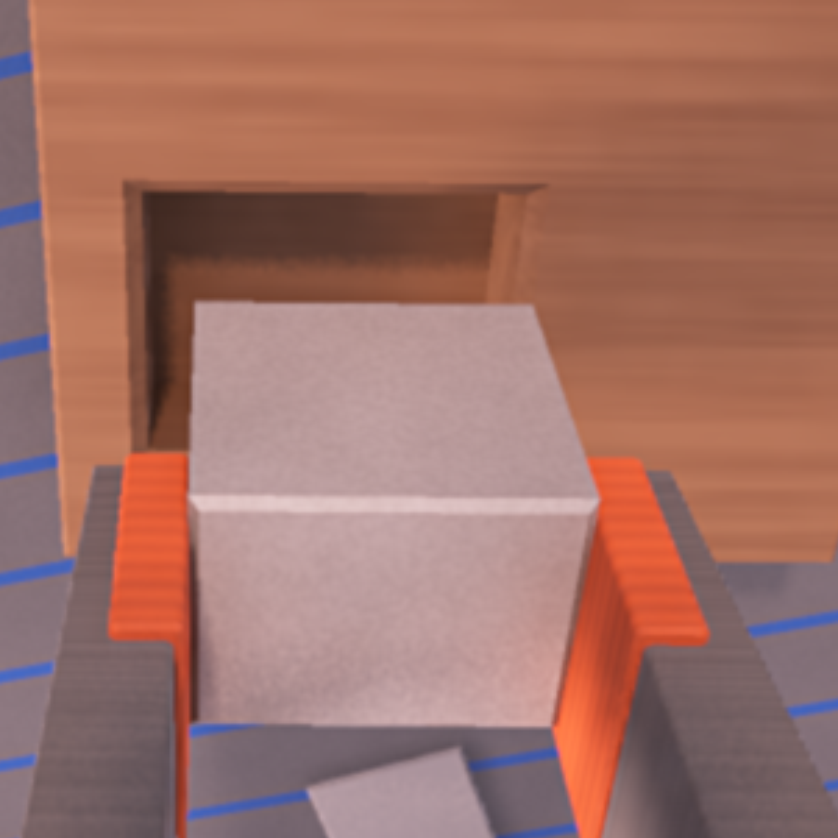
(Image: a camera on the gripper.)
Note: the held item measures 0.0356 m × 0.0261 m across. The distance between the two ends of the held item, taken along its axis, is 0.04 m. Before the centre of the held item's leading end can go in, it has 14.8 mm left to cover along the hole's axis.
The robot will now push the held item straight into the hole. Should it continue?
Yes. It's lined up and straight, so push it straight in.
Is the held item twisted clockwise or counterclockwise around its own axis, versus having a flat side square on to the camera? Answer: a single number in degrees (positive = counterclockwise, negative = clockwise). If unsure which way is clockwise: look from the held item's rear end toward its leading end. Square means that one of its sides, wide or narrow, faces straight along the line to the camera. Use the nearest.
-10
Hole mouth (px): [328, 337]
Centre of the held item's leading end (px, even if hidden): [355, 407]
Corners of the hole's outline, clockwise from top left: [141, 197], [530, 201], [495, 461], [147, 458]
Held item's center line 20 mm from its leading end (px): [368, 506]
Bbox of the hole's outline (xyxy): [141, 197, 530, 461]
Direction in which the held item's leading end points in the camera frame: [0.00, -0.61, 0.79]
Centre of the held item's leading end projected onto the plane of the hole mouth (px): [347, 345]
